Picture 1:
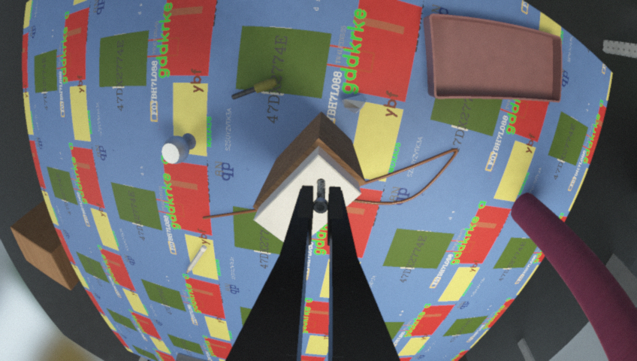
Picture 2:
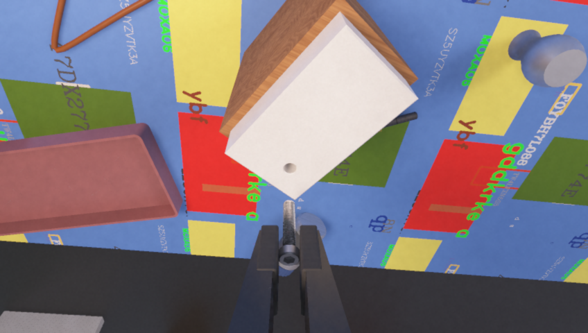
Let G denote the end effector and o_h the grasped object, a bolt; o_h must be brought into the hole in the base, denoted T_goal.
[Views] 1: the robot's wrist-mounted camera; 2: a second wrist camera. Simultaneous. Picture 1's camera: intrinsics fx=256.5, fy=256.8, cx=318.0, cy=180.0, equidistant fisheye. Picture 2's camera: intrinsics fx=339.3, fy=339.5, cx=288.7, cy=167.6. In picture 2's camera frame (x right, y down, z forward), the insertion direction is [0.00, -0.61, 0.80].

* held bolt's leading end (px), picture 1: x=321, y=183
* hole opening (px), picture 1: x=320, y=182
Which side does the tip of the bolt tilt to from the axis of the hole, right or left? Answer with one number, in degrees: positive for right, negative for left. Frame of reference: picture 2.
0
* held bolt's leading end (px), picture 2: x=289, y=204
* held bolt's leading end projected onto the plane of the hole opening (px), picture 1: x=321, y=173
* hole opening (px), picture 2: x=290, y=168
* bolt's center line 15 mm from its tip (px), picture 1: x=321, y=194
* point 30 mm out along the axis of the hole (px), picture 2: x=290, y=217
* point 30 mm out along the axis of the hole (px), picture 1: x=319, y=205
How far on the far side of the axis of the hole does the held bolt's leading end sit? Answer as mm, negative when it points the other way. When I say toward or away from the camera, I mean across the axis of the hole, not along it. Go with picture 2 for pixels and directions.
6.9
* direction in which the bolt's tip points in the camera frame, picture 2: [0.00, -0.61, 0.80]
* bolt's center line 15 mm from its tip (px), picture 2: x=289, y=230
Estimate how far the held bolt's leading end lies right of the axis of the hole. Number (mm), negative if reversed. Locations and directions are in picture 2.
-0.4
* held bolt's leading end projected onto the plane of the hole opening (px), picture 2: x=289, y=180
